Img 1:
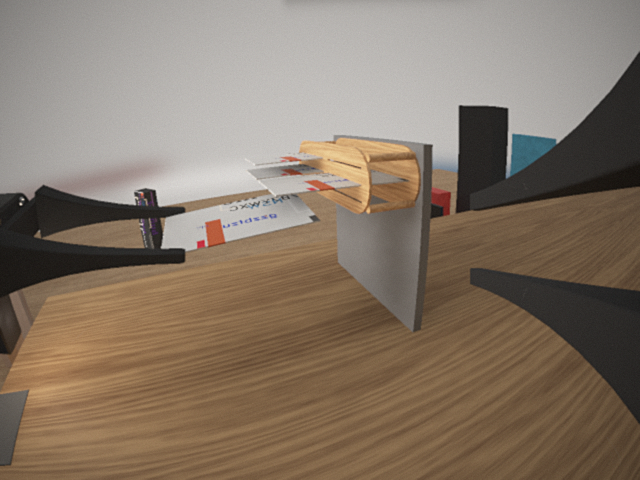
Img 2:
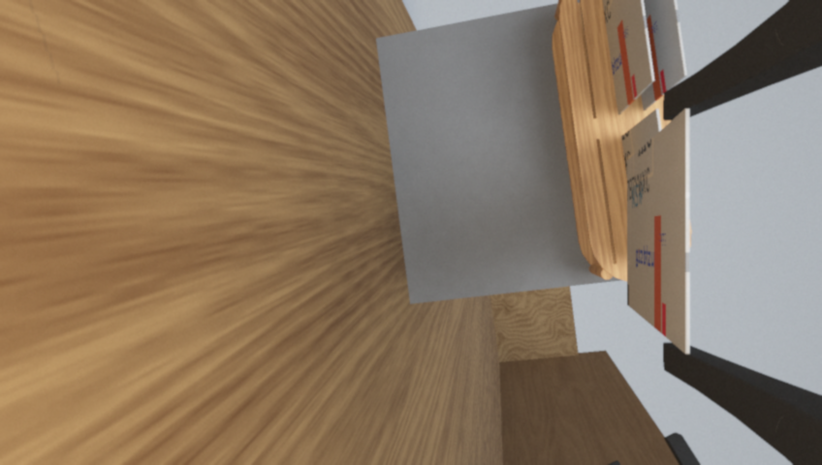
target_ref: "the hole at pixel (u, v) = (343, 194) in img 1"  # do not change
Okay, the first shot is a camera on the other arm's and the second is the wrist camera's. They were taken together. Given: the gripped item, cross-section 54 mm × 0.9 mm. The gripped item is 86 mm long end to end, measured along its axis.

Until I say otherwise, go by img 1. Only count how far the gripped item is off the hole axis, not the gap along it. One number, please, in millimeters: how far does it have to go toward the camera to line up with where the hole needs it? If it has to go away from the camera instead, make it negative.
-13.4 mm

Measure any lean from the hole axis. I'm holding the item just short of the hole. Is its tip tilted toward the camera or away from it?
Toward the camera.

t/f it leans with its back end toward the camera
false

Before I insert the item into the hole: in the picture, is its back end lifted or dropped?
Dropped

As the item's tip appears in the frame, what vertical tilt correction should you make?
Tip tilted down

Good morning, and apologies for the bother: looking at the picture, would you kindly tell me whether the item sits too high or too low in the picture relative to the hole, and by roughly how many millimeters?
Too low, by 3.1 mm

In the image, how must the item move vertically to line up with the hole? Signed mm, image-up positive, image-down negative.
+3.1 mm

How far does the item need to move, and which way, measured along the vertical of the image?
3.1 mm toward the top
